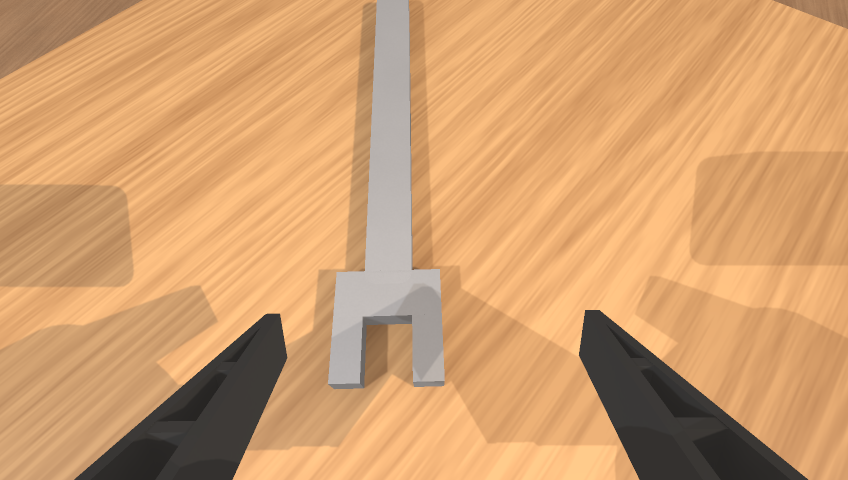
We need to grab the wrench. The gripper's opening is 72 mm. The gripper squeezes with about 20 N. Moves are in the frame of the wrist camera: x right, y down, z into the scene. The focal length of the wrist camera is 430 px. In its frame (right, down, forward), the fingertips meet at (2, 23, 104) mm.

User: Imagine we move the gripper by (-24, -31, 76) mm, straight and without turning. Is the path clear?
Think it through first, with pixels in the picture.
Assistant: Path of the gripper's tip: (432, 334) to (371, 219)
Height above the table: 47 mm to -5 mm
After 70 mm, a finger hits the table at (477, 245).
Answer: No.

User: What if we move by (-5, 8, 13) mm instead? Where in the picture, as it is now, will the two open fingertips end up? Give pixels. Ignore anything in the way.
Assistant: (279, 354) and (544, 351)
